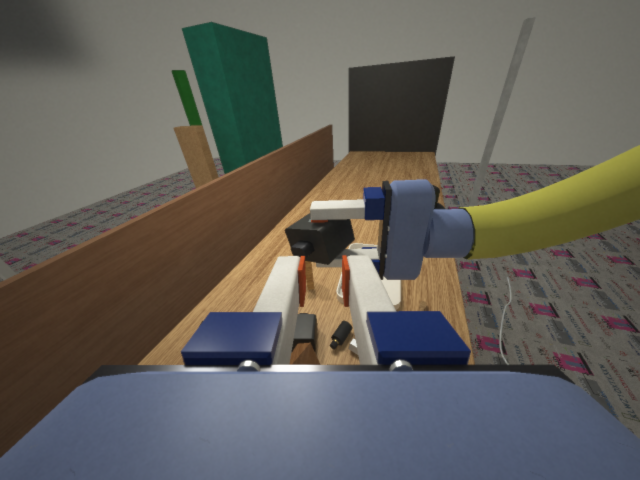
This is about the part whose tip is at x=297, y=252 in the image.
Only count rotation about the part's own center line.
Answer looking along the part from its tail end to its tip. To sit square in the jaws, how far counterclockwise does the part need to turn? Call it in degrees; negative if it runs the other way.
14
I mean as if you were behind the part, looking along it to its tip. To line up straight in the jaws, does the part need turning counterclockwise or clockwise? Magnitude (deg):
14 degrees counterclockwise
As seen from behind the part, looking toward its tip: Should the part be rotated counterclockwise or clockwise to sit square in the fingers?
Counterclockwise
